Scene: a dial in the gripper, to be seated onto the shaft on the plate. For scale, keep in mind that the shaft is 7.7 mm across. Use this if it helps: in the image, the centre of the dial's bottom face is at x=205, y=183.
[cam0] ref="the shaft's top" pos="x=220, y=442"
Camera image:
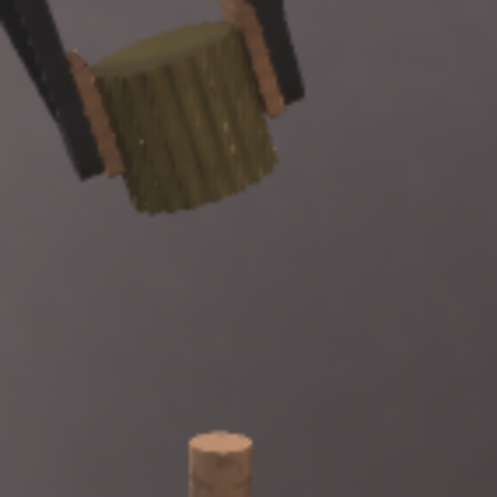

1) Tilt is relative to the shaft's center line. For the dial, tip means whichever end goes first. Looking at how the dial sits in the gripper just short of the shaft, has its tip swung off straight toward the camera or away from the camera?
Its tip has swung 6° away from the camera.

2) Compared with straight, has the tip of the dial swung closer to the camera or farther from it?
farther

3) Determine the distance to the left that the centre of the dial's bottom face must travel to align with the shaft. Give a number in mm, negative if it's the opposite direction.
-2.2

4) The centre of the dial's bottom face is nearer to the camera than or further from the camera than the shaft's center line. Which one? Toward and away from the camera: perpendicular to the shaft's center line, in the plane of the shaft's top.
further

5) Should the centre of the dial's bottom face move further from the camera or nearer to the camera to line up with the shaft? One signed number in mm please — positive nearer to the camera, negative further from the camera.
+10.5
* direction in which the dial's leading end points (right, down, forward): [0.32, 0.89, 0.33]
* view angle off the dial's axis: 74°
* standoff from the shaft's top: 30.6 mm
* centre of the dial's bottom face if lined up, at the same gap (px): x=223, y=200
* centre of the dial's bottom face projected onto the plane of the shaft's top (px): x=203, y=416
